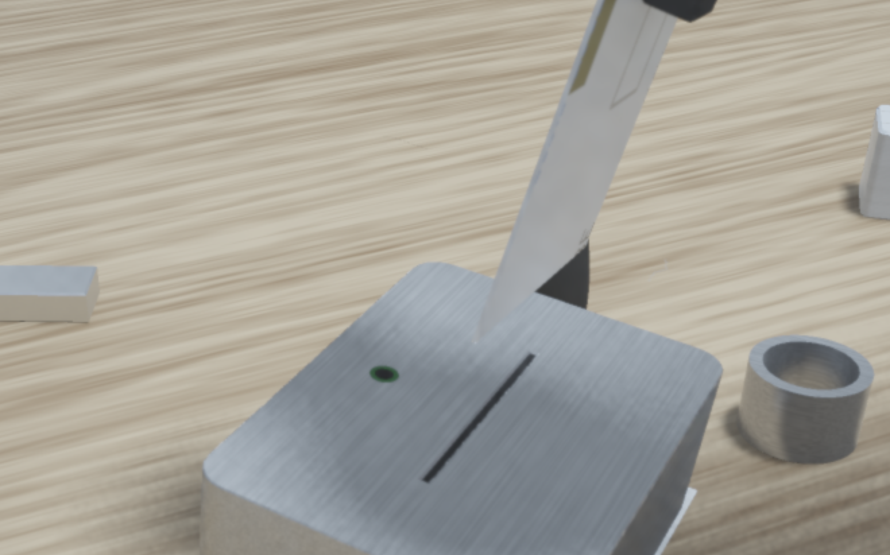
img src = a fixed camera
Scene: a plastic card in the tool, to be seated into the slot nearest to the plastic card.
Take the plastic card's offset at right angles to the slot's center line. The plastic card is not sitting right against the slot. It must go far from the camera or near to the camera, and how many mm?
Far from the camera, by 5.6 mm.
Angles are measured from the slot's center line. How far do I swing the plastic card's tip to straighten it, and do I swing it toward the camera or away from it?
3°, away from the camera
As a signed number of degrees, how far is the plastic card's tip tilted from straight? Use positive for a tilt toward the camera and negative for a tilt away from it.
+3°
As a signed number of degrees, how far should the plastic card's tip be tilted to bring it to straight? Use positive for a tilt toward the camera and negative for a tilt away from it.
-3°
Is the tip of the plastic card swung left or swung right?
It's swung left.
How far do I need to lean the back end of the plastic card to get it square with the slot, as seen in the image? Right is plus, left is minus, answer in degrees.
-9°
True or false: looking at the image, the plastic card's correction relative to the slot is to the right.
False
